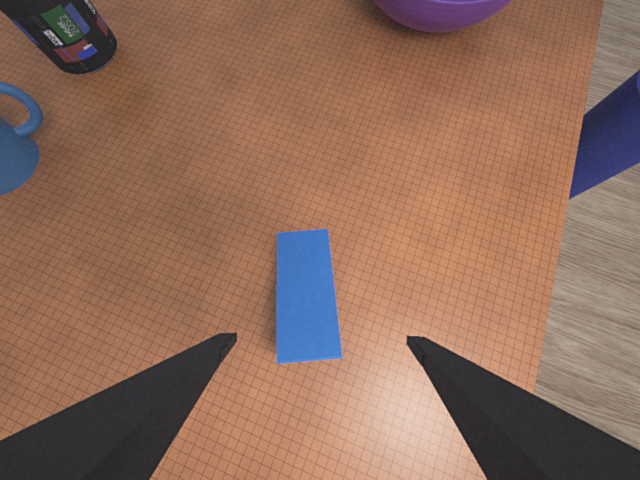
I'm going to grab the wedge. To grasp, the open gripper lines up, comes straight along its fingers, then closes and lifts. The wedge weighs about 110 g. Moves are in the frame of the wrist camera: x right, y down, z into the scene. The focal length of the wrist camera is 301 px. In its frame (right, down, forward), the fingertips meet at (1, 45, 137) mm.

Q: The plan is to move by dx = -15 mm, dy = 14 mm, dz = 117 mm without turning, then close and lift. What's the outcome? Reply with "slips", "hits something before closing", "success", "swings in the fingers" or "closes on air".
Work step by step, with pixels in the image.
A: Open fingertips: (257, 308) and (348, 309)
Their height above the table: 19 mm
Way in: clear.
The fingers overlap it by 12 mm from their tips.
Width at the pads: 49 mm
Once gripped, the pads press on it about 5° from head-on.
Weight: about 110 g
Center of mass: (307, 307)
The pads can hold that.
Answer: success

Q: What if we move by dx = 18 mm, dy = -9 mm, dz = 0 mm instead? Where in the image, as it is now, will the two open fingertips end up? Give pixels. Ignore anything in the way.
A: (277, 316) and (446, 319)

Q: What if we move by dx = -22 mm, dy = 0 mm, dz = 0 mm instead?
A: (190, 336) and (358, 339)

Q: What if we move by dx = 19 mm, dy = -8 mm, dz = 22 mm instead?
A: (283, 307) and (429, 310)

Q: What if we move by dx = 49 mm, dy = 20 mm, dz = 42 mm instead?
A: (339, 347) and (469, 349)

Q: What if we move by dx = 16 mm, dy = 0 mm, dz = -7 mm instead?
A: (270, 342) and (449, 345)

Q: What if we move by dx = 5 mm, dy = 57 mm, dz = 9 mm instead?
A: (252, 447) and (410, 450)
